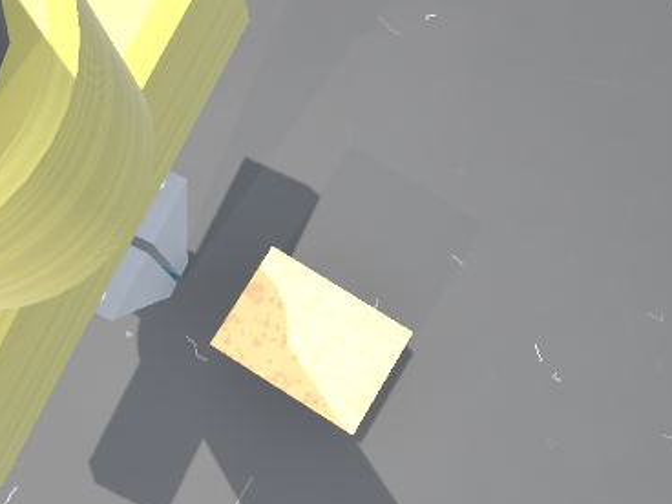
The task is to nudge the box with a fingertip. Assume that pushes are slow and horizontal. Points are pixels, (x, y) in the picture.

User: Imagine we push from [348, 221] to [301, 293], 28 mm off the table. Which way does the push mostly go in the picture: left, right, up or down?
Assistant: down

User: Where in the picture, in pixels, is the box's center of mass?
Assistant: [311, 341]

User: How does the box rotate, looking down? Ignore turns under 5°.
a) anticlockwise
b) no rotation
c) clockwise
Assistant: a
